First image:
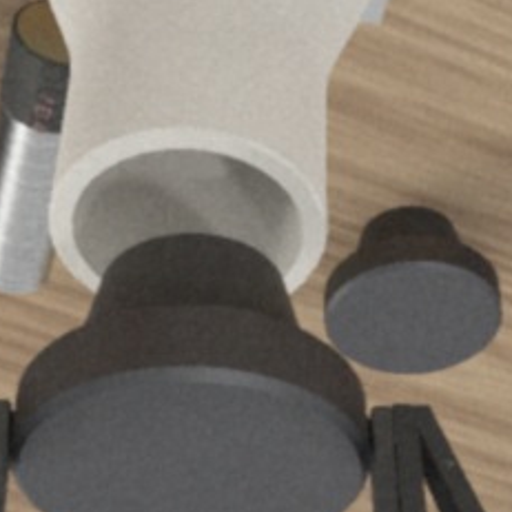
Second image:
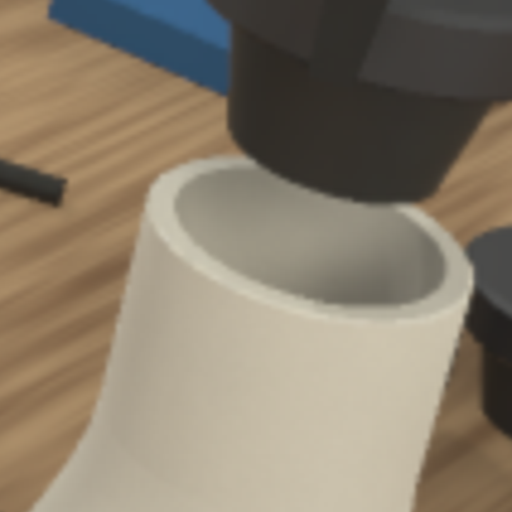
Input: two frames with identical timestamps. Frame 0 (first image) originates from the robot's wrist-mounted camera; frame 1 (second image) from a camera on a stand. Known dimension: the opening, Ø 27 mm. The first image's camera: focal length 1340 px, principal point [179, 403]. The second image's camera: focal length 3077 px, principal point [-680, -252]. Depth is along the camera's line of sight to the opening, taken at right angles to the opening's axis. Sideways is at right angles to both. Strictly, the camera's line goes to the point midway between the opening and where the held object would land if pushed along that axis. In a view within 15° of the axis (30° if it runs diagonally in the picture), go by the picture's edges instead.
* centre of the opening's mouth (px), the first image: [187, 234]
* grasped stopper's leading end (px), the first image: [192, 294]
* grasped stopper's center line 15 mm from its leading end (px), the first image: [190, 405]
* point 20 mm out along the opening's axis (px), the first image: [177, 371]
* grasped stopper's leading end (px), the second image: [332, 152]
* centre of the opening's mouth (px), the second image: [309, 234]
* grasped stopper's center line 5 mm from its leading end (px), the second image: [346, 108]
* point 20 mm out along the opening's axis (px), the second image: [355, 59]
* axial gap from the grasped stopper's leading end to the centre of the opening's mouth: 9.0 mm
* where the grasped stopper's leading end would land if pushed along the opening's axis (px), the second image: [312, 230]
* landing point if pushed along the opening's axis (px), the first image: [196, 235]
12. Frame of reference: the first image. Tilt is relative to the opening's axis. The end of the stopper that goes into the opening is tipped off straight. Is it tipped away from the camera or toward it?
toward
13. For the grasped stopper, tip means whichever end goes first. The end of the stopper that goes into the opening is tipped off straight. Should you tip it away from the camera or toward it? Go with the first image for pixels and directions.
away
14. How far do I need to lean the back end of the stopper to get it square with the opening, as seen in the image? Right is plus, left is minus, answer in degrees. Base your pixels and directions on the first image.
-2°
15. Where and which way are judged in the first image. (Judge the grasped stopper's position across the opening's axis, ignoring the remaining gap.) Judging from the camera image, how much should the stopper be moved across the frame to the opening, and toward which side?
1.1 mm toward the left
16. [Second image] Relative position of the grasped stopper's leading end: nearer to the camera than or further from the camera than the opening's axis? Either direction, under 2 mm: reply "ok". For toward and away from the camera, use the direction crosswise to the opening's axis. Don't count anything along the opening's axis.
ok
